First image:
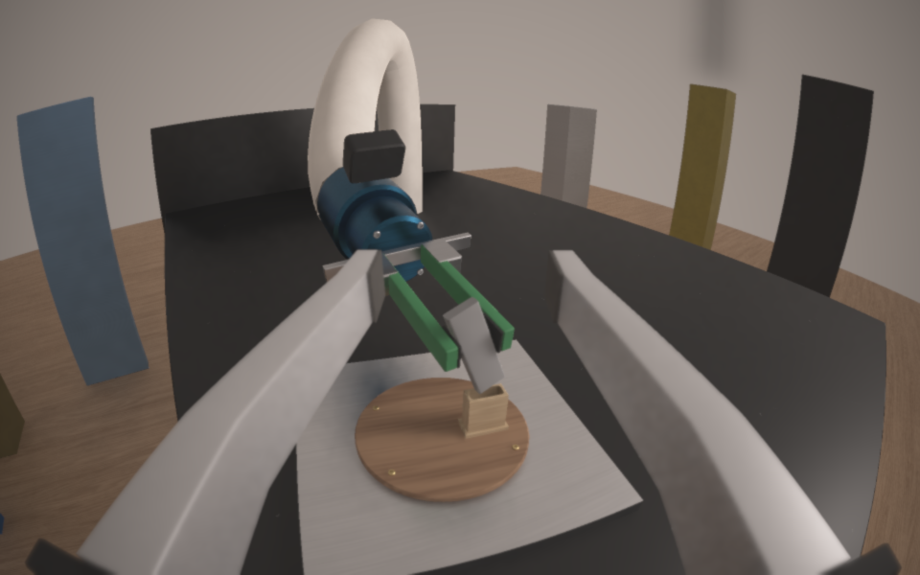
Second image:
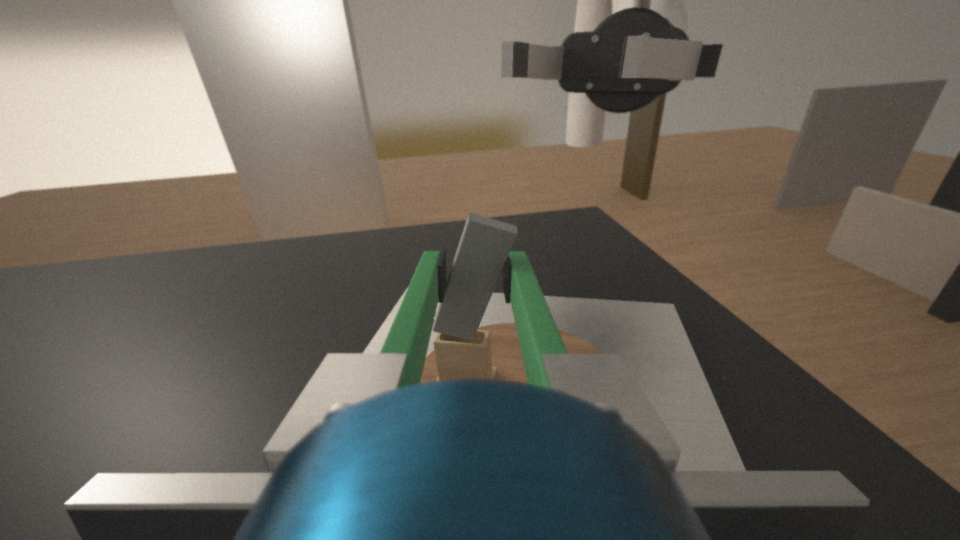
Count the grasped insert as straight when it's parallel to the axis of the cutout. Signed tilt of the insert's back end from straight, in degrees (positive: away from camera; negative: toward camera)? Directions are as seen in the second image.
-6°

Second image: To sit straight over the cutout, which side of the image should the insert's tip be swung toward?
Right

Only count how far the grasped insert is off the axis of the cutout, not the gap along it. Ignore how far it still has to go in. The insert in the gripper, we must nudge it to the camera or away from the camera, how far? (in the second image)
Away from the camera, 1.6 mm.

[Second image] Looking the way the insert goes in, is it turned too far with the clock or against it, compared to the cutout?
Against it

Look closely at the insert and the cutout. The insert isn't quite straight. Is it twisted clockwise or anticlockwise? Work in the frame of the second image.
anticlockwise

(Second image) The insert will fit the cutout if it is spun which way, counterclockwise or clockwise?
clockwise

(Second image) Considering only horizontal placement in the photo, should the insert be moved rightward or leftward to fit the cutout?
It should be moved rightward.
